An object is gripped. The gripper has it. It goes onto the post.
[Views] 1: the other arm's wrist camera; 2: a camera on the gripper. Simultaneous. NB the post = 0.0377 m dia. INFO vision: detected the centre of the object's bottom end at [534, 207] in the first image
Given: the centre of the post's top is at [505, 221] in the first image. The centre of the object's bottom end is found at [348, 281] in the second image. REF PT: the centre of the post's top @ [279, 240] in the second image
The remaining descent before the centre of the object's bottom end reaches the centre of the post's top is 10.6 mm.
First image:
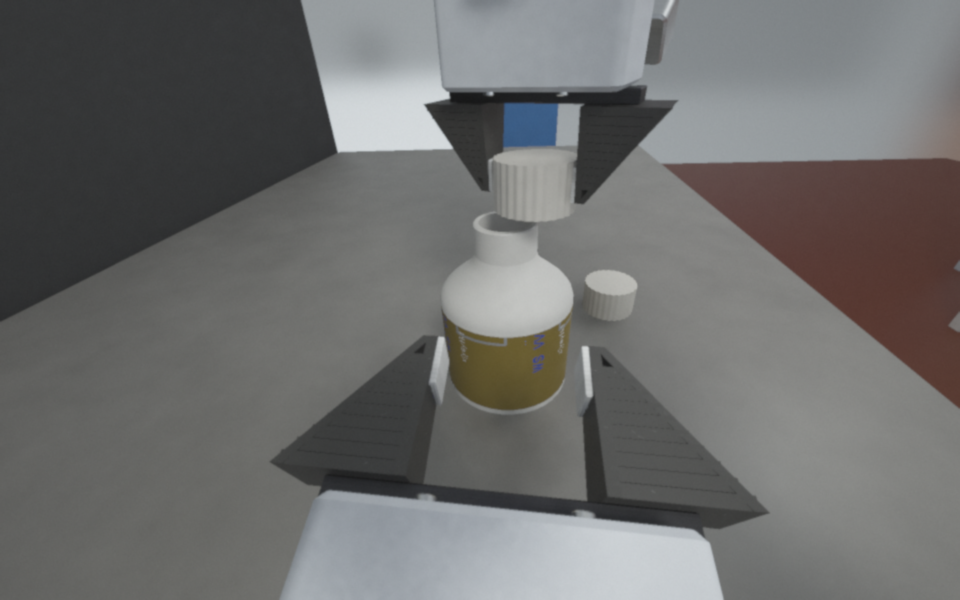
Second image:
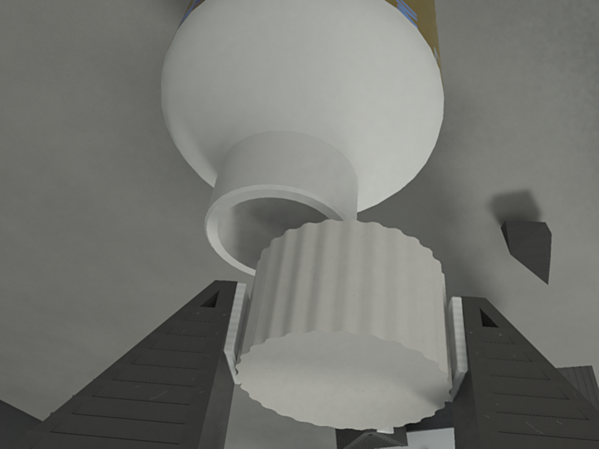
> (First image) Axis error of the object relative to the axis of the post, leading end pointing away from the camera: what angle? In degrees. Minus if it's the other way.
-1
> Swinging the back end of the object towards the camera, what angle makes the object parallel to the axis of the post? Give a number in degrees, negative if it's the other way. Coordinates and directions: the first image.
1
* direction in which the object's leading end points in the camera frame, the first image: [0.04, 0.85, 0.52]
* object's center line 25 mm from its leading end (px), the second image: [341, 381]
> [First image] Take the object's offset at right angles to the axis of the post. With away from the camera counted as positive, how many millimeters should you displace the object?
8.0 mm
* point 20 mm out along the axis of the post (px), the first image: [504, 186]
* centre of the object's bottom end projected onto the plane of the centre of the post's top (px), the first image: [533, 226]
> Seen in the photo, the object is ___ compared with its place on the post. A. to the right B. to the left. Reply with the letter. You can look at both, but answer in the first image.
A
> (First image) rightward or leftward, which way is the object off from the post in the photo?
rightward
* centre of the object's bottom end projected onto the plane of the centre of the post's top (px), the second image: [350, 245]
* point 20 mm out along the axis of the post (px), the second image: [267, 309]
